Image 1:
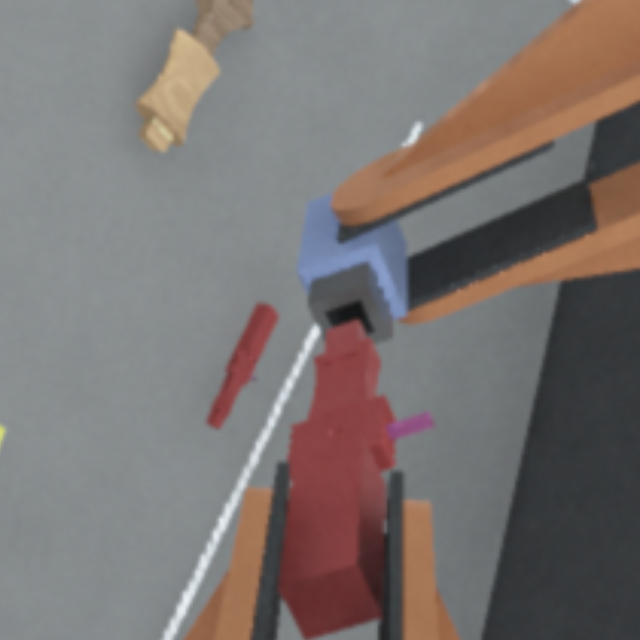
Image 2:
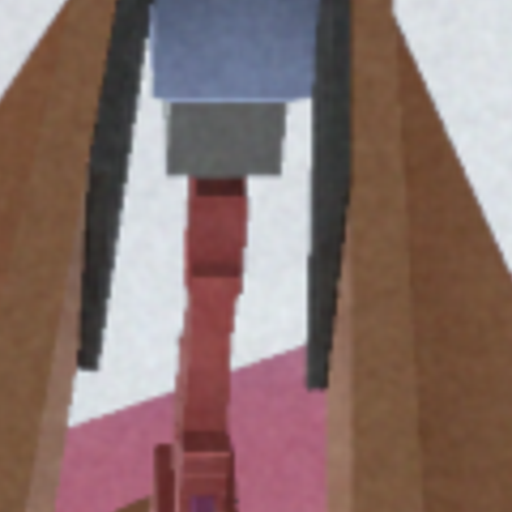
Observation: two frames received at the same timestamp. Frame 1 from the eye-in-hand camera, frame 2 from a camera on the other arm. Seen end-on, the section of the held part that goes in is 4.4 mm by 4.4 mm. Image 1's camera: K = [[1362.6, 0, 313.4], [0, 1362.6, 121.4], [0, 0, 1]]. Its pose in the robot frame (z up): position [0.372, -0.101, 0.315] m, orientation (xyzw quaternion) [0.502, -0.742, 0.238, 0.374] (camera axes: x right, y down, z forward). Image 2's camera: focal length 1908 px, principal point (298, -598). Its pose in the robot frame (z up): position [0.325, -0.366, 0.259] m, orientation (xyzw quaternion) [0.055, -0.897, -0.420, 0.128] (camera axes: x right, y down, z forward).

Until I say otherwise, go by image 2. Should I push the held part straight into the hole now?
Yes. It's lined up and straight, so slide it straight in.

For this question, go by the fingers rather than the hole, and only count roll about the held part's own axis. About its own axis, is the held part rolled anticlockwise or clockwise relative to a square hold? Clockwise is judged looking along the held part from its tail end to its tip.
Anticlockwise
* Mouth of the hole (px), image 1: (349, 321)
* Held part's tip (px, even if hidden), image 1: (349, 336)
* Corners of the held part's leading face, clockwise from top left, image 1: (330, 329), (357, 320), (368, 344), (341, 353)
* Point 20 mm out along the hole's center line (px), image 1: (343, 403)
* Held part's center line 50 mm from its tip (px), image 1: (330, 597)
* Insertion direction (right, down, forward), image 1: [0.06, -0.34, 0.94]
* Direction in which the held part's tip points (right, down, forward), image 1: [0.06, -0.34, 0.94]
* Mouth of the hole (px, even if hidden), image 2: (220, 138)
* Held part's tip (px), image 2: (219, 179)
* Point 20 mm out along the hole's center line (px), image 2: (204, 350)
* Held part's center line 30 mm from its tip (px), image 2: (195, 486)
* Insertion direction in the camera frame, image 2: [0.08, -0.95, -0.30]
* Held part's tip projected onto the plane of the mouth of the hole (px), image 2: (222, 138)
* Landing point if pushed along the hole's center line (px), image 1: (350, 322)
